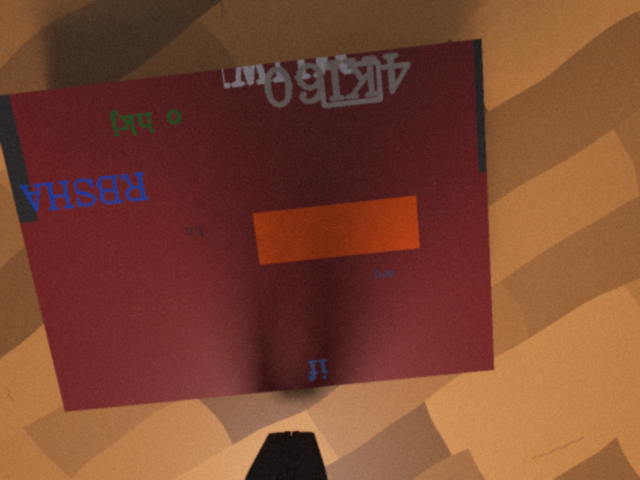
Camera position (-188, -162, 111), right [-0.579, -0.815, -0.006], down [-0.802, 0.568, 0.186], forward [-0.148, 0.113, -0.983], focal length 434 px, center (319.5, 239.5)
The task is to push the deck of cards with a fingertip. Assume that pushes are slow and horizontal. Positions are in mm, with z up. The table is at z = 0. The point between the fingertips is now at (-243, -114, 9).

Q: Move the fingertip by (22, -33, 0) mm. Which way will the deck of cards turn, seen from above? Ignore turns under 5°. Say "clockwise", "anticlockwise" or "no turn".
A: anticlockwise

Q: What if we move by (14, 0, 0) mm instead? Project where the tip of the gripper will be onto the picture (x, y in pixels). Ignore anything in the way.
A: (260, 400)

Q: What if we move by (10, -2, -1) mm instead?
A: (274, 405)

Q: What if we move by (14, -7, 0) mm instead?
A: (282, 385)
